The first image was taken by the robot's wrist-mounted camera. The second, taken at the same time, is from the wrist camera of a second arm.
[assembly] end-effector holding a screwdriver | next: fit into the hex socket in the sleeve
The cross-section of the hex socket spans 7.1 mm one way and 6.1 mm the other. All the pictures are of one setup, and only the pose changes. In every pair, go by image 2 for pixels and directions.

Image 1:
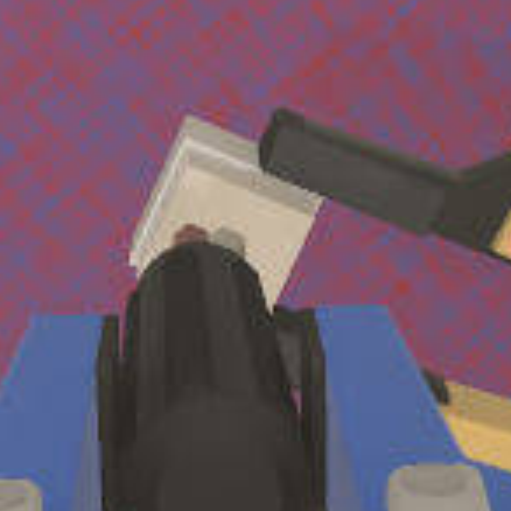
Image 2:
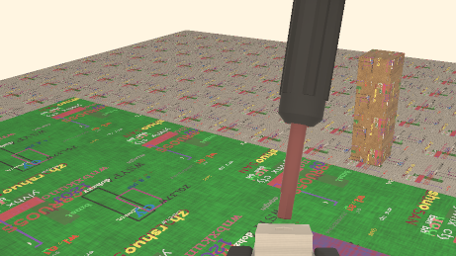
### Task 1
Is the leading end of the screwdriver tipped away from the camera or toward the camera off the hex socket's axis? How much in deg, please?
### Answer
toward, 1°
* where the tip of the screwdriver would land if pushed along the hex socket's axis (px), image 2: x=283, y=226

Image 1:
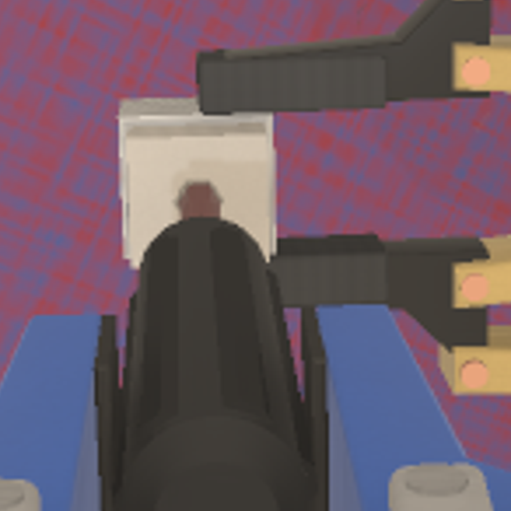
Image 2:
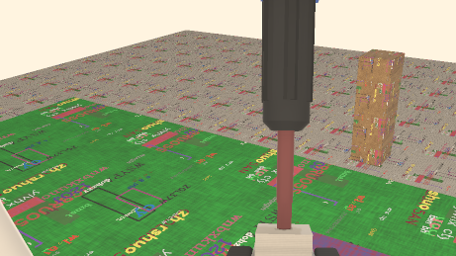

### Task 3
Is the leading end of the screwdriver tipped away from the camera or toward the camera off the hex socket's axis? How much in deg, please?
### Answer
0°
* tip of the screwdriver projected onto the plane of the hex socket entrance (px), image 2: x=284, y=228

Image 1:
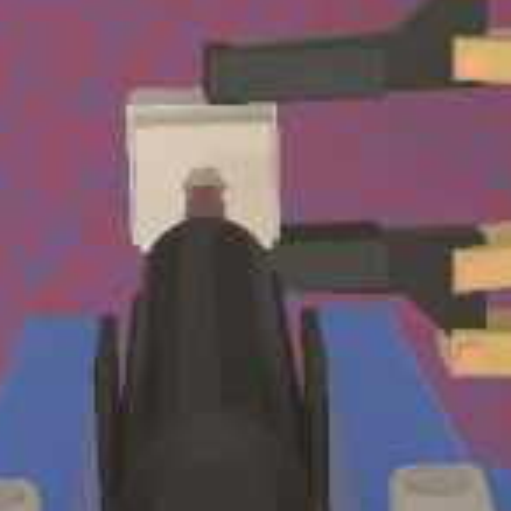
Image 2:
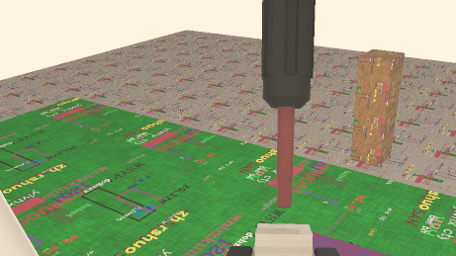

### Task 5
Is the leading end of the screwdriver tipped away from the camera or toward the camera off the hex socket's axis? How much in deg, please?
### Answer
0°
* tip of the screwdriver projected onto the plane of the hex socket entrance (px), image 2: x=283, y=228
